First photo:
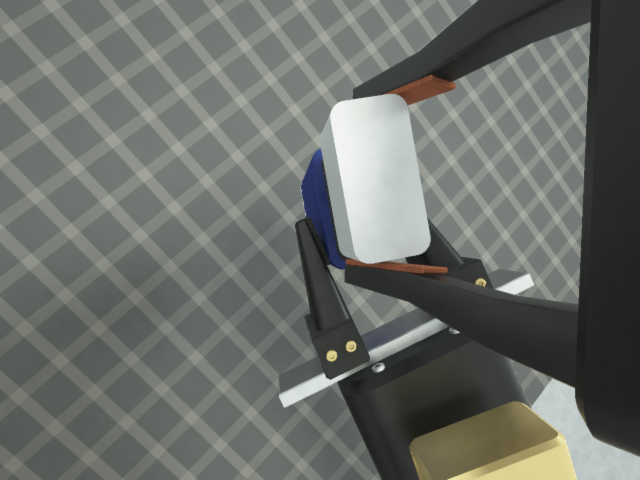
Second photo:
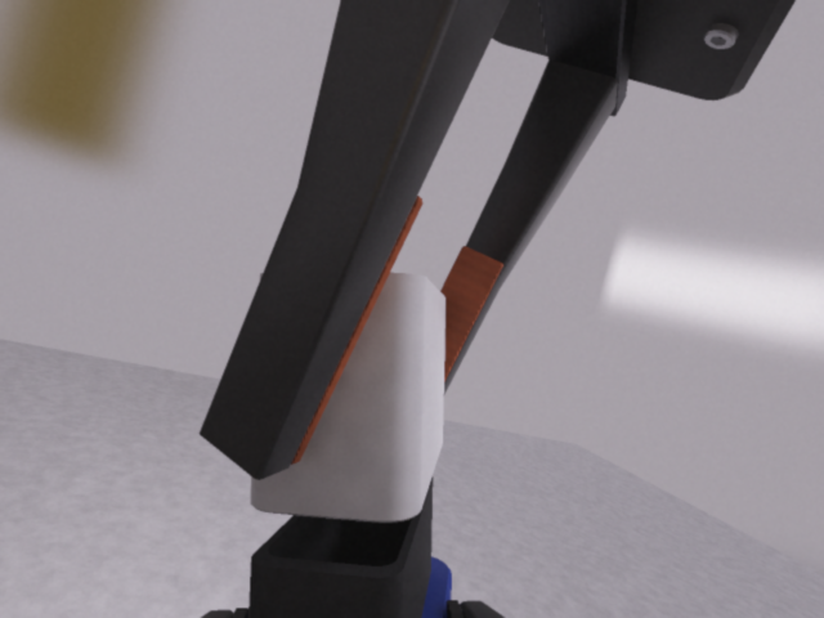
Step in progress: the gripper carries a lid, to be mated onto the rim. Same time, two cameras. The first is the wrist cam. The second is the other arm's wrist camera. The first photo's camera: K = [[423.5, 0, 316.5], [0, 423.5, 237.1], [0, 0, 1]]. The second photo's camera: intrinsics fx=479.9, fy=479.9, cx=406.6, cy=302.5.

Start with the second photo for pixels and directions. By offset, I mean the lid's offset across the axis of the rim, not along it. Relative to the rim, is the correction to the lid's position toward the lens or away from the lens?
Toward the lens
